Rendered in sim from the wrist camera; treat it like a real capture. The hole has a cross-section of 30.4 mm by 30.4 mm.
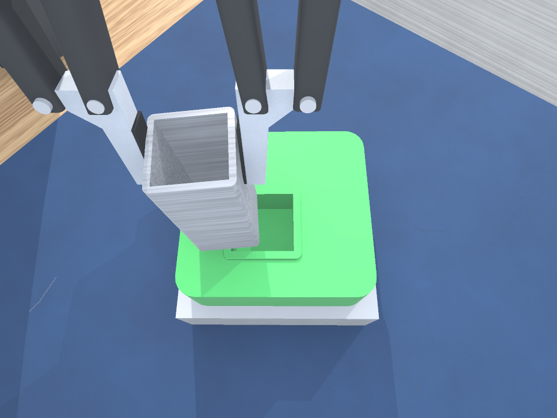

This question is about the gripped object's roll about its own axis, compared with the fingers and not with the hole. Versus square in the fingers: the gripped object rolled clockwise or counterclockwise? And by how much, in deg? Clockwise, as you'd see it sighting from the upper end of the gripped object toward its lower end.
counterclockwise, 4.4°
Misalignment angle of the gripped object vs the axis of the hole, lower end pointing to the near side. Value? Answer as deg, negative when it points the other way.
-0.2
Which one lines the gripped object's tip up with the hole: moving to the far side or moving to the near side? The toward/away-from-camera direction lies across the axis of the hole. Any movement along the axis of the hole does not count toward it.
near side
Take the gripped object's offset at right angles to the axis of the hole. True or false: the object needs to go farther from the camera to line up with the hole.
False
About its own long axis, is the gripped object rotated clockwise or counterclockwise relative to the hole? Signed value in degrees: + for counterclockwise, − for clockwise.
4.4
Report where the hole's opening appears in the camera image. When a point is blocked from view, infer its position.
(262, 221)
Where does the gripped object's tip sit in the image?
(228, 219)
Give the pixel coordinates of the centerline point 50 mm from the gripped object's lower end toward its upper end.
(203, 173)
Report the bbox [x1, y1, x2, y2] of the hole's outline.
[230, 193, 293, 251]
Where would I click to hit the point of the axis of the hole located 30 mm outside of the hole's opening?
(258, 196)
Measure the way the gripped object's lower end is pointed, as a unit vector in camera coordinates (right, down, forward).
[0.06, 0.37, 0.93]
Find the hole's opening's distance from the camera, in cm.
18.2 cm
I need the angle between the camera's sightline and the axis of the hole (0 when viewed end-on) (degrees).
20.9°
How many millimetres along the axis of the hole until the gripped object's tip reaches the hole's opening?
1 mm
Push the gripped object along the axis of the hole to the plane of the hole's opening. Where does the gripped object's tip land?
(228, 220)
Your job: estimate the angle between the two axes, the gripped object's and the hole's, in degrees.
2.3°
